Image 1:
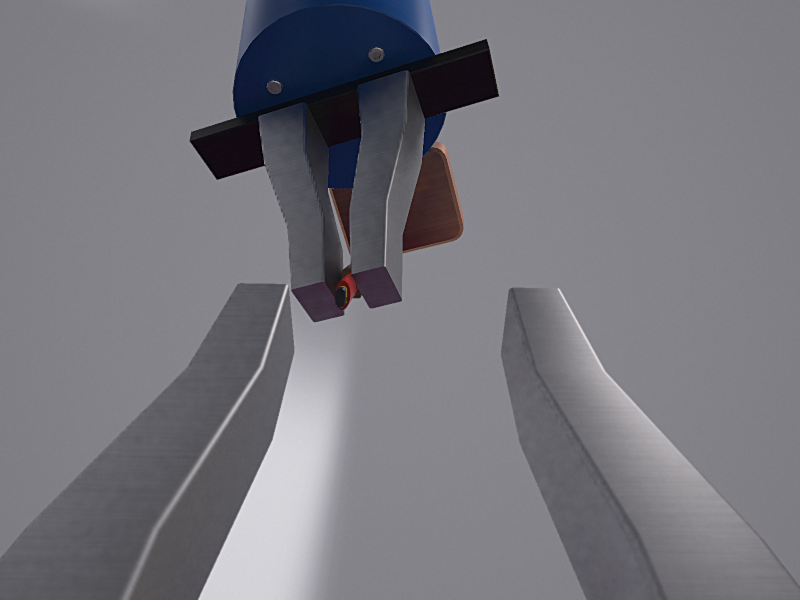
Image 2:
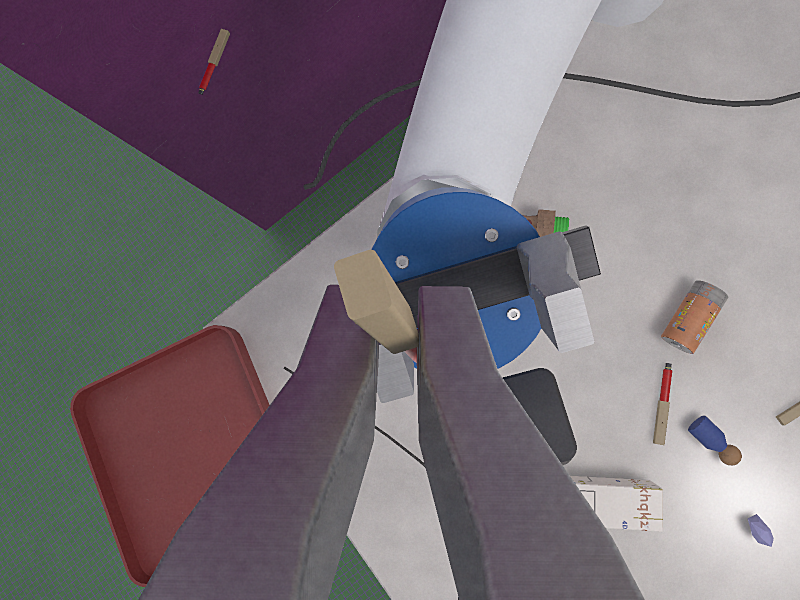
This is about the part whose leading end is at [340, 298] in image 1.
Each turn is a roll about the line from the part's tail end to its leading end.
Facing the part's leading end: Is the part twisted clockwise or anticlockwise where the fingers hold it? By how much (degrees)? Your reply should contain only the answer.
18 degrees clockwise

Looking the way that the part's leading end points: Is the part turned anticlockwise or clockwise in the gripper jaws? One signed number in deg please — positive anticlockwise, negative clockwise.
18

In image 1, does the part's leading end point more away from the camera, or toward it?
Toward

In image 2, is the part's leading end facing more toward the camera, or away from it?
Away
